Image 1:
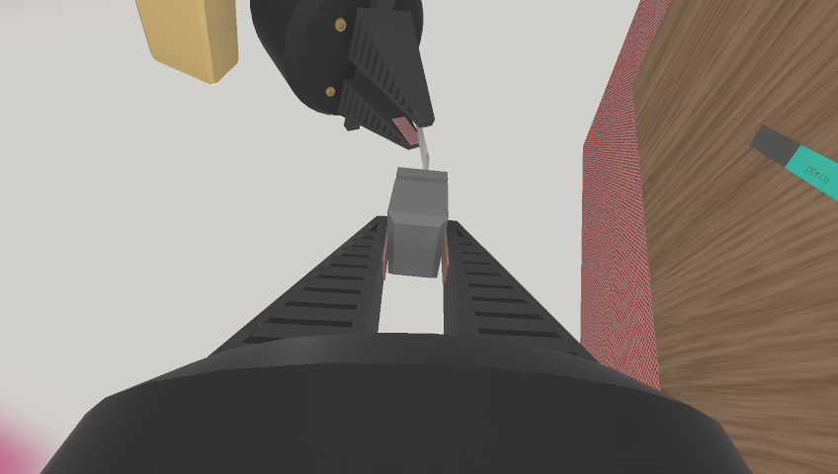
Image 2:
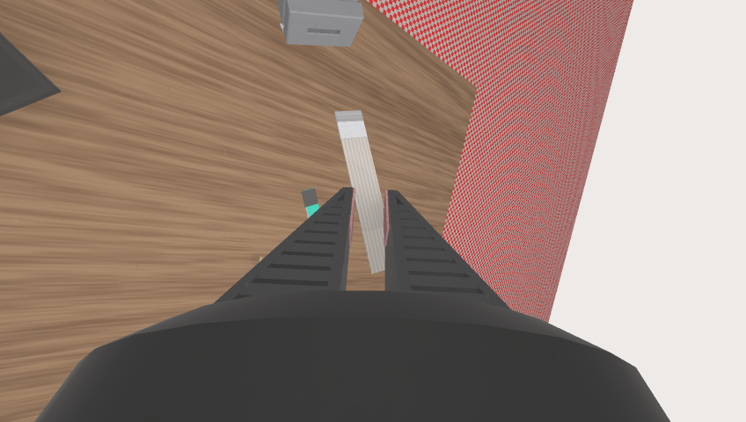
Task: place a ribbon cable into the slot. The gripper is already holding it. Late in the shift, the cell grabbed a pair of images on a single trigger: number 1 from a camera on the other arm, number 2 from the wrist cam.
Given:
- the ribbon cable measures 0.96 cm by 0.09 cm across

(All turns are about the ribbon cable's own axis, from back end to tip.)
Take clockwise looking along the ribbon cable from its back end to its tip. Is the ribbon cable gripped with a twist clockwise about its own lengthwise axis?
Yes

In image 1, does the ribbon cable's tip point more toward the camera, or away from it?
Toward

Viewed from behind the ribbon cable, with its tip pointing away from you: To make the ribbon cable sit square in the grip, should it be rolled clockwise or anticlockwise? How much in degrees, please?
17° anticlockwise

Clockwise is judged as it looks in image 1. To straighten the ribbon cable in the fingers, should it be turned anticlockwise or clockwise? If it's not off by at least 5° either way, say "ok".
Clockwise
